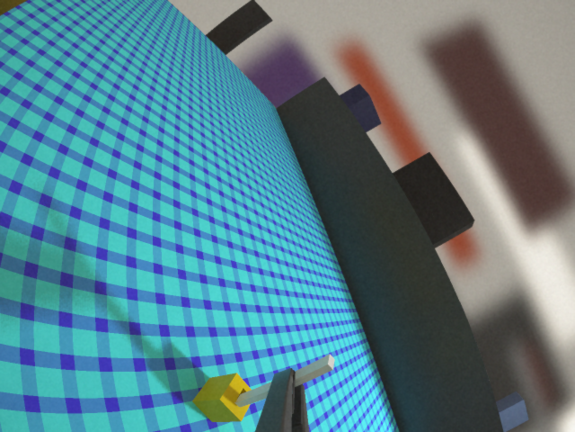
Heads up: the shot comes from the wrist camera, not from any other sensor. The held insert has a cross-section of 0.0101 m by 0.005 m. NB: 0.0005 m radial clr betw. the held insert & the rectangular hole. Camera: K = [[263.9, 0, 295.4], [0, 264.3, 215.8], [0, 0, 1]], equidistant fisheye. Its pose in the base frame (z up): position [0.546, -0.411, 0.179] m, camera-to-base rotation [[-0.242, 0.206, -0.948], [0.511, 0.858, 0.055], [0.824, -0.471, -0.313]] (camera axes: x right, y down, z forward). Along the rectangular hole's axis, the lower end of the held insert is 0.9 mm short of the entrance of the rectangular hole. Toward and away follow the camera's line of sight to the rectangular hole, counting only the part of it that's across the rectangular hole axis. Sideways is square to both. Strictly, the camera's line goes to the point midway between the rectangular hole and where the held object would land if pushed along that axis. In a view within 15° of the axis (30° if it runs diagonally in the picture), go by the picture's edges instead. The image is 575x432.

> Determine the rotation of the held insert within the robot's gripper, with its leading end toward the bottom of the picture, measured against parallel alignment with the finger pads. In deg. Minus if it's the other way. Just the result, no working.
12

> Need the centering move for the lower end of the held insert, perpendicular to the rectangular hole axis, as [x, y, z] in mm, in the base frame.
[-6.3, 0.5, 0.0]

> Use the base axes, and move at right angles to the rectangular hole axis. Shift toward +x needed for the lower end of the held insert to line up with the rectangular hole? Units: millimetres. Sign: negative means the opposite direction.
-6.3

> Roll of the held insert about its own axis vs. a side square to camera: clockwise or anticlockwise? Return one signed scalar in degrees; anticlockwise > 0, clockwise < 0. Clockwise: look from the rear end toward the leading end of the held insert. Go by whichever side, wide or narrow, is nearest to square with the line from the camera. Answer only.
31

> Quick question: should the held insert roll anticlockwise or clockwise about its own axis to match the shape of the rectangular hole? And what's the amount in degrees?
anticlockwise, 2°

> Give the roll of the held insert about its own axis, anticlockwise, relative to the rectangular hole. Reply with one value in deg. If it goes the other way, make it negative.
-2

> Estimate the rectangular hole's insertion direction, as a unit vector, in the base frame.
[0.00, 0.00, -1.00]

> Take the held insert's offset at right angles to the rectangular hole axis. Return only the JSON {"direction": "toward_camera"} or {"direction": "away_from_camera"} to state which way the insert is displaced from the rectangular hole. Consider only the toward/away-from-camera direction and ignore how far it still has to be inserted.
{"direction": "toward_camera"}

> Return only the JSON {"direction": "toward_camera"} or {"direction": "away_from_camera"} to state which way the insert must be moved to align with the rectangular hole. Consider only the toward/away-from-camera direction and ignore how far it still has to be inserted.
{"direction": "away_from_camera"}
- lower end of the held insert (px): [239, 400]
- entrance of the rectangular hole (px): [242, 395]
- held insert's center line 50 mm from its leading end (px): [290, 380]
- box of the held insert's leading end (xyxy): [235, 394, 244, 407]
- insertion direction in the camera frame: [-0.82, 0.47, 0.31]
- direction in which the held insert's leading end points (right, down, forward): [-0.75, 0.61, 0.25]
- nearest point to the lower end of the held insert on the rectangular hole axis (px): [243, 395]
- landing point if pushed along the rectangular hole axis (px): [239, 400]
